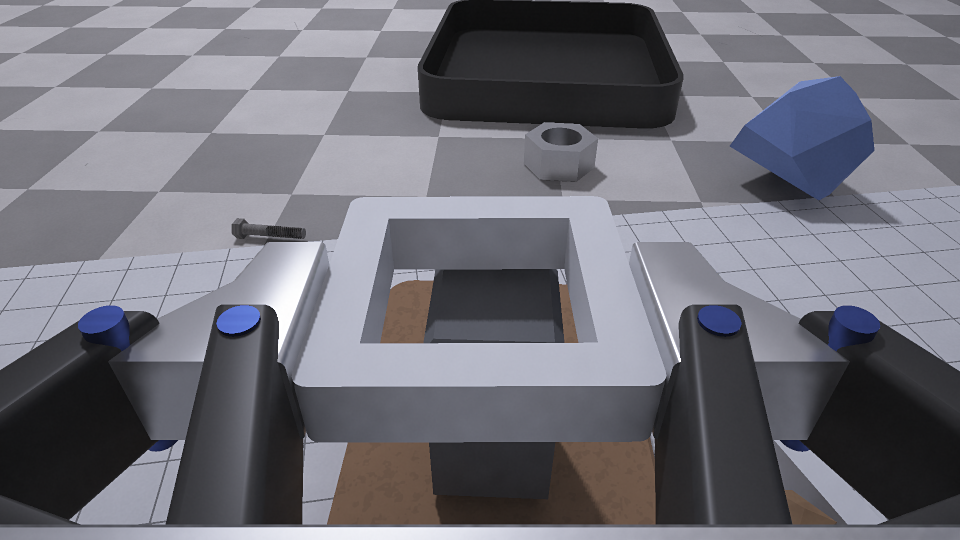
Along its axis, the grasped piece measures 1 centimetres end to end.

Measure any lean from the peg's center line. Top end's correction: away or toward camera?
toward

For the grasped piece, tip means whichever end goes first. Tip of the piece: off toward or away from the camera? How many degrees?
Toward, 2°

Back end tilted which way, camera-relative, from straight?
Away from the camera.

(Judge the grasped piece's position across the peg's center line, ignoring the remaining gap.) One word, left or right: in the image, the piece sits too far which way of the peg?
left

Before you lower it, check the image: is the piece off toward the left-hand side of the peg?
Yes

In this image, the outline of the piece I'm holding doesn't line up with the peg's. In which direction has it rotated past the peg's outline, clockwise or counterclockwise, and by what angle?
Counterclockwise, 3°.

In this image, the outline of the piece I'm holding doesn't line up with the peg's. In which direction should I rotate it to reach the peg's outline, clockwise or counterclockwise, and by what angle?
Clockwise, 3°.

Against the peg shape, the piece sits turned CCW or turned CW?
CCW

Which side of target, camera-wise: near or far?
Near.

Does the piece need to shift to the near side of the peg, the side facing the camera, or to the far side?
far
